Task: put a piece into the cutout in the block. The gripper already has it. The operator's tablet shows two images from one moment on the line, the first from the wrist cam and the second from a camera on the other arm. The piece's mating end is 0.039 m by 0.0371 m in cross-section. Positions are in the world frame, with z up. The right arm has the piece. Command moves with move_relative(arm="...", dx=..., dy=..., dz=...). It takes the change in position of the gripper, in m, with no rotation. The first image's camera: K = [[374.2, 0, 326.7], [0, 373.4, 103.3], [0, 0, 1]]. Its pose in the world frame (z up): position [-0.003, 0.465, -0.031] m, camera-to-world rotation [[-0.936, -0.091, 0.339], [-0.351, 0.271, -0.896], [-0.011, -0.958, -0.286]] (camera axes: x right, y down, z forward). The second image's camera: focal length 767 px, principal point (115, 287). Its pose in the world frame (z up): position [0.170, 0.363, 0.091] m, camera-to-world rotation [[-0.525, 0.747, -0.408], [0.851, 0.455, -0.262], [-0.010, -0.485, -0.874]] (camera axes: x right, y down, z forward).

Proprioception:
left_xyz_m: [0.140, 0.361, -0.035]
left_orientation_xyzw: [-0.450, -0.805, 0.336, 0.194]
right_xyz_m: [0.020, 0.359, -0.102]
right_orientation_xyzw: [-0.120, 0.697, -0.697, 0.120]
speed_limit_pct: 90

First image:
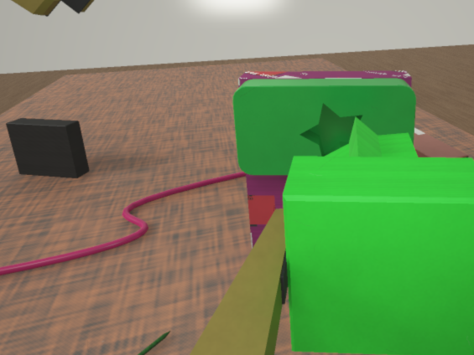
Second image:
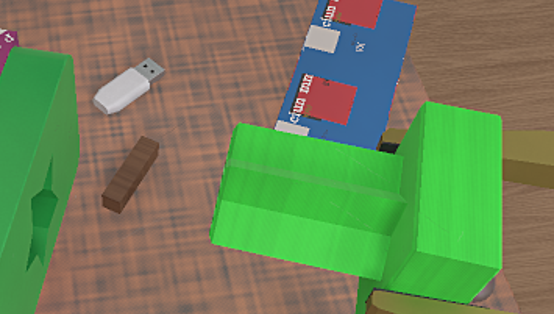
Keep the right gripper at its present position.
move_relative(arm="right", dx=0.000, dy=0.000, dz=0.000)
